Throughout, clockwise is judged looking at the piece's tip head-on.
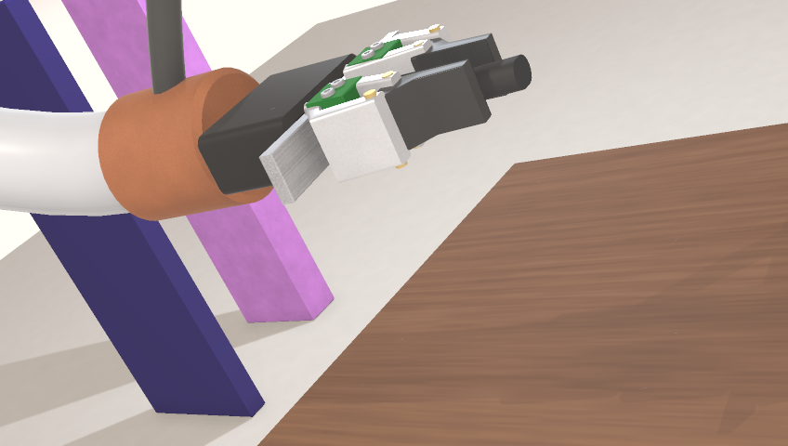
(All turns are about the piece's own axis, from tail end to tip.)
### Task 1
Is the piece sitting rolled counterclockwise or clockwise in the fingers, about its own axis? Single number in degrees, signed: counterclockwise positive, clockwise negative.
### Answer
-4
